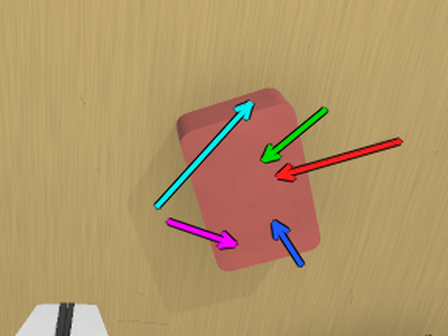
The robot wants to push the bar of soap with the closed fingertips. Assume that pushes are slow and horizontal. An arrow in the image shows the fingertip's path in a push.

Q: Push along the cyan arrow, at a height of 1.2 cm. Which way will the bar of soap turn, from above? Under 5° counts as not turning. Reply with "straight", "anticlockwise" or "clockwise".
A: clockwise
